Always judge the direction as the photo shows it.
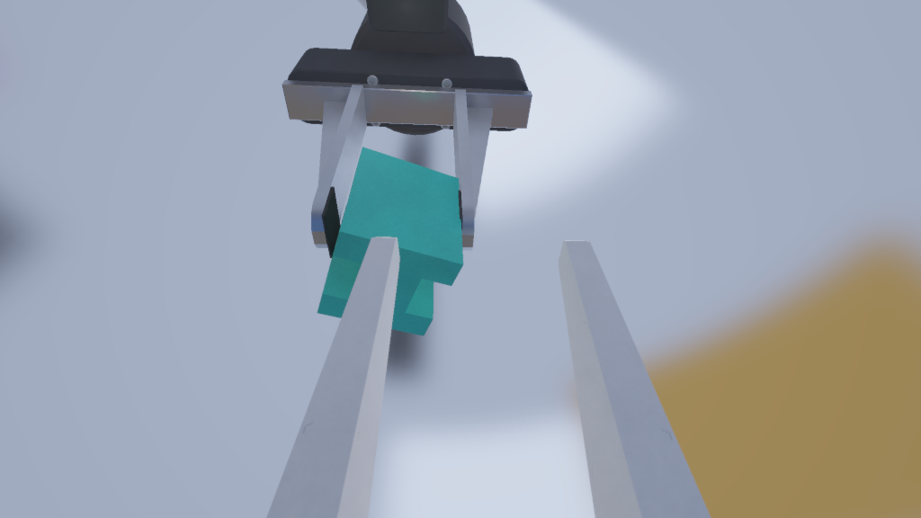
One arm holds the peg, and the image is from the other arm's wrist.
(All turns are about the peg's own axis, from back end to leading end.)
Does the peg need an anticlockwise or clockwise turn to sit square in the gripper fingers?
anticlockwise

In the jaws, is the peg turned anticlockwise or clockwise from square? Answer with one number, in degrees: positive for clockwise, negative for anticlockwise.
19
